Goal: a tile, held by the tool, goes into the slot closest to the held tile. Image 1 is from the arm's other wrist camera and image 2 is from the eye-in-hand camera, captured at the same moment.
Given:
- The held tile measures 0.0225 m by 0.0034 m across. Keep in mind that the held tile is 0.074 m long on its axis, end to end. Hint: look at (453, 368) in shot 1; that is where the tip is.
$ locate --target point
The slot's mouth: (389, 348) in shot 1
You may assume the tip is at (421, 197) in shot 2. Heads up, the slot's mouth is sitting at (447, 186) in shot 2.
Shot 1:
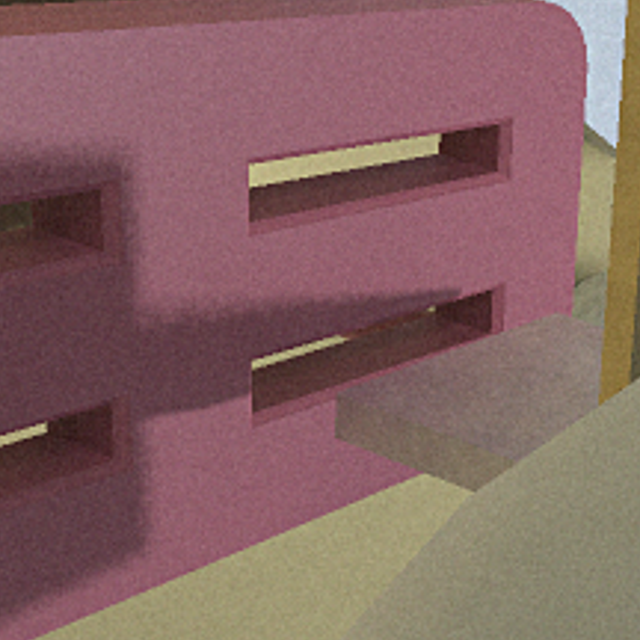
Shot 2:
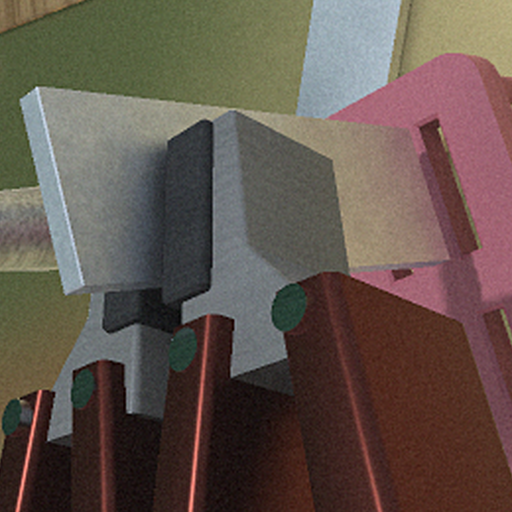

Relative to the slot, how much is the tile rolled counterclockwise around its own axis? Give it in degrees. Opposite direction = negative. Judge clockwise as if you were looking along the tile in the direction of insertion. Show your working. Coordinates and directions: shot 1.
Across its tip, its midline runs from (452, 389) to (454, 347)
Matched to the slot, that would run from (452, 389) to (454, 347)
So it's rolled about 0°
=> 0

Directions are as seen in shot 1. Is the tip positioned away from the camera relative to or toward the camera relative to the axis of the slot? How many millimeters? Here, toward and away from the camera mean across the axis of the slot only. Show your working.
Shot 1: tip at (453, 368), slot at (389, 348)
Shot 2: tip at (421, 197), slot at (447, 186)
Let g be the gap along the axis, d the offset away from shot 1's camera, and s the offset downward in shot 1
s ≈ -0.2 mm
In shot 1 it looks 4.5 mm out along the axis: 0.76 g + 0.65 d = 4.5
In shot 2 it looks 1.5 mm across the axis (down is positive): -0.98 d + 0.19 s = 1.5
Solving: g = 7.3 mm, d = -1.6 mm
=> Toward, 1.6 mm

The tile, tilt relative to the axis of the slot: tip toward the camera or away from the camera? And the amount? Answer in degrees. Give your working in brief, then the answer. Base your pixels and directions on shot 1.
If it were straight, the tile would be seen about 51° from end-on
It's seen about 54° from end-on
Its rear end leans 54 - 51 = 3° away from the camera, so its tip points toward the camera
=> Toward, 3°
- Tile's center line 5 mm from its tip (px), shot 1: (509, 389)
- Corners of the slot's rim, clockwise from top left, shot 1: (258, 364), (499, 291), (497, 336), (259, 416)
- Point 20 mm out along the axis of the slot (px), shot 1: (603, 425)
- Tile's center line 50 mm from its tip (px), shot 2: (206, 192)
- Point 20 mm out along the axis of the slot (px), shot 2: (378, 189)
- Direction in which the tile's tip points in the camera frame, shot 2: [0.67, -0.02, 0.74]
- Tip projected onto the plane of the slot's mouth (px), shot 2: (445, 195)
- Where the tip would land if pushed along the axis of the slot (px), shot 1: (376, 341)
